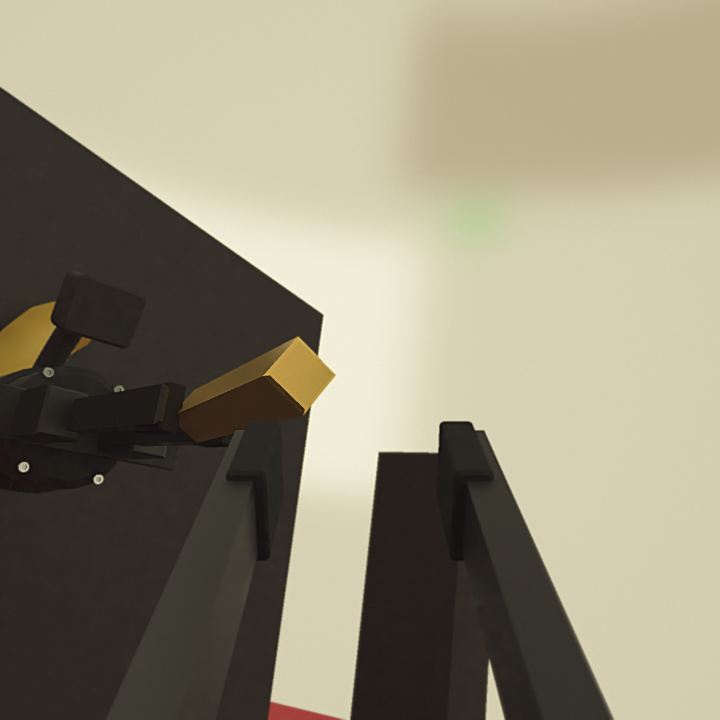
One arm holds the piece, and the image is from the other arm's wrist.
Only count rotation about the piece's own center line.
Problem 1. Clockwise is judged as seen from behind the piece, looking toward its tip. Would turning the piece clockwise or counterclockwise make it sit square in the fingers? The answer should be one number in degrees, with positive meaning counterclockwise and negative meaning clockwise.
-31
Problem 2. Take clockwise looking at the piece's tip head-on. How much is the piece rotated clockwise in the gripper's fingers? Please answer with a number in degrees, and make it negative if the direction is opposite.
31
